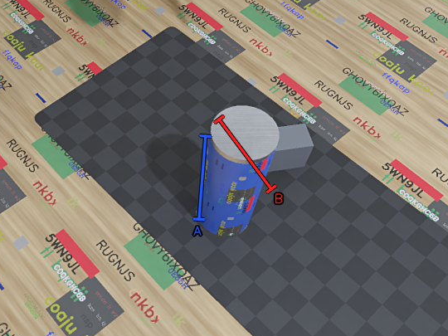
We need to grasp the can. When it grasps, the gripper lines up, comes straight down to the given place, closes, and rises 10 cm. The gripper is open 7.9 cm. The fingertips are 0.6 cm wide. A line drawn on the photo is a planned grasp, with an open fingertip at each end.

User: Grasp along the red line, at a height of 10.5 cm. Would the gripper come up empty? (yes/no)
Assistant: no
